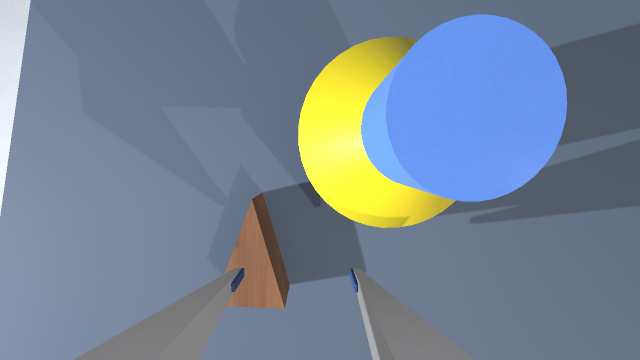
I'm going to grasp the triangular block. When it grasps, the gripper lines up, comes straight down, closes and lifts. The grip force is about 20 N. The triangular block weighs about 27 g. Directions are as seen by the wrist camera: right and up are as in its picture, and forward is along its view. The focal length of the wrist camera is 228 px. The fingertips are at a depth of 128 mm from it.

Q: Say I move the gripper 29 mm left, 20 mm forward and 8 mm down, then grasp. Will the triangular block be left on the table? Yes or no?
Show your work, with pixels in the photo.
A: Open fingertips: (210, 270) and (301, 270)
Their height above the table: 22 mm
Way in: clear.
The fingers overlap it by 6 mm from their tips.
Width at the pads: 32 mm
Once gripped, the pads press on it about 20° from head-on.
Weight: about 27 g
Center of mass: (255, 262), 2 mm horizontally from the middle of where it's gripped
The pads can hold that.
Answer: No

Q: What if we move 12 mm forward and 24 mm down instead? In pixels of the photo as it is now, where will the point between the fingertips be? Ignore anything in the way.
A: (298, 302)

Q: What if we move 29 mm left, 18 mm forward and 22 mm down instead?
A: (254, 295)
